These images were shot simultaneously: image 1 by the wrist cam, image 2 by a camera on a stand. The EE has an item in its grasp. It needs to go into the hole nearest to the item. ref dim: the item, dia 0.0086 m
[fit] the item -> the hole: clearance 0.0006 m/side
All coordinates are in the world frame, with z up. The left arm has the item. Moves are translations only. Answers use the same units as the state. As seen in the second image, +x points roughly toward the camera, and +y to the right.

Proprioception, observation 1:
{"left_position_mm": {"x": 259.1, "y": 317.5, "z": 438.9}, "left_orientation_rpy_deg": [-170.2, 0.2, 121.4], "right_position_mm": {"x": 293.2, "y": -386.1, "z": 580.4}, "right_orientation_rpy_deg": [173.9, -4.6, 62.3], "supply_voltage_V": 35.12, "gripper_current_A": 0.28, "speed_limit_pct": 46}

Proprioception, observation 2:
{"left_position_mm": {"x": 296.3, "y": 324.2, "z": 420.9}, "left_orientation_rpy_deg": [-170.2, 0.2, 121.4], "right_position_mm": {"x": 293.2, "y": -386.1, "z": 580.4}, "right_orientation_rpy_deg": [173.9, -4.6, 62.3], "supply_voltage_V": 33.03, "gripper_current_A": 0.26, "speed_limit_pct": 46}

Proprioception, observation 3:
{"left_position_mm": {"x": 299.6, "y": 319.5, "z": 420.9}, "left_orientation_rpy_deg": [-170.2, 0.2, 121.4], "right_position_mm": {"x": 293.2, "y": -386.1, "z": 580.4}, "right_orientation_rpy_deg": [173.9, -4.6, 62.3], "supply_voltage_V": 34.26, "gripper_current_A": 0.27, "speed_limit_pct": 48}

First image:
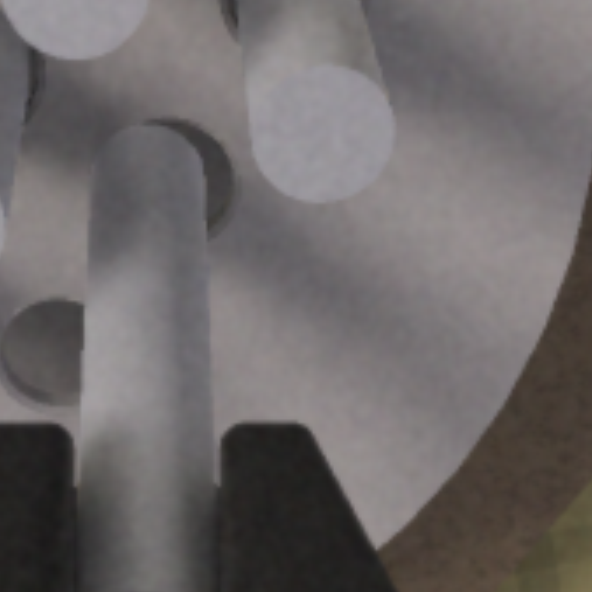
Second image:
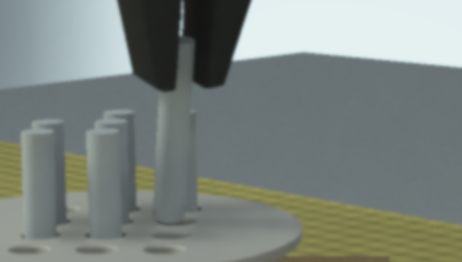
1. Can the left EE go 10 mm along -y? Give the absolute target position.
{"x": 299.6, "y": 309.5, "z": 420.9}
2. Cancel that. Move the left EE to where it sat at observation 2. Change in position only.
{"x": -3.3, "y": 4.7, "z": 0.0}
